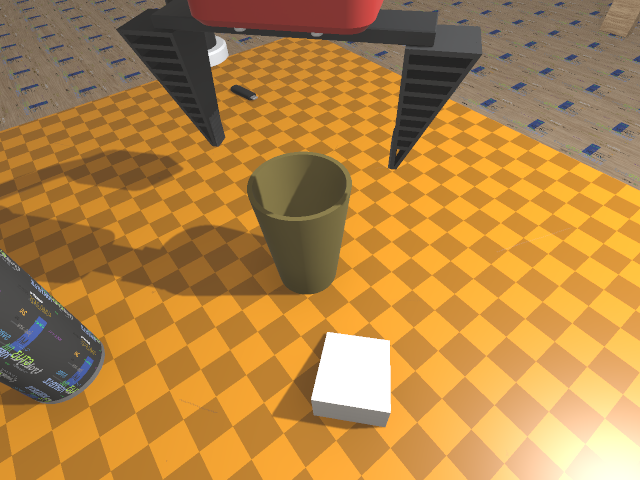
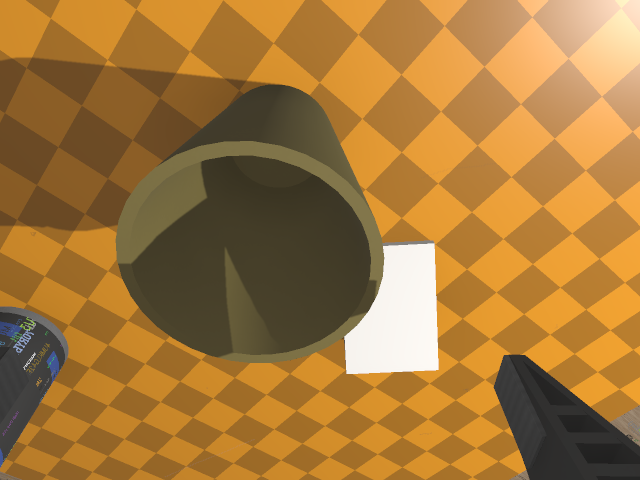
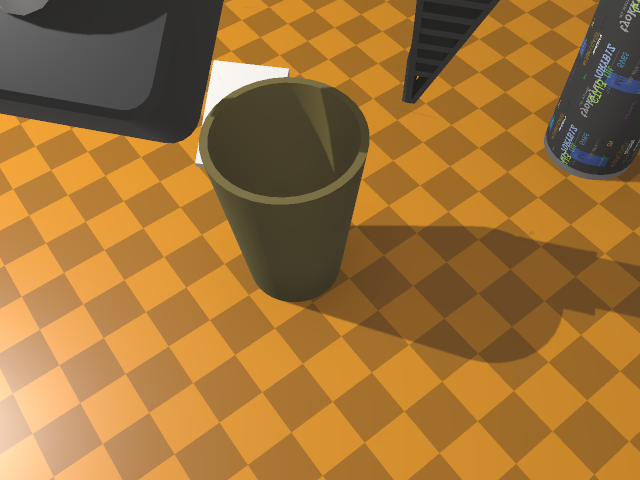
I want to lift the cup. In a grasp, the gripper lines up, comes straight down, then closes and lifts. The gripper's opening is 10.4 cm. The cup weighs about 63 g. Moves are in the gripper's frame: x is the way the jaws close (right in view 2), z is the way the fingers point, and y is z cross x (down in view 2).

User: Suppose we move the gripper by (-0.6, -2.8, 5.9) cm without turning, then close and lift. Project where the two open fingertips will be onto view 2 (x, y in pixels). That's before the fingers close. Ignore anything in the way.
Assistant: (81, 146) and (433, 154)

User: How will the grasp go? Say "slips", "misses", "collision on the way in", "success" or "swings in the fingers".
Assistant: success
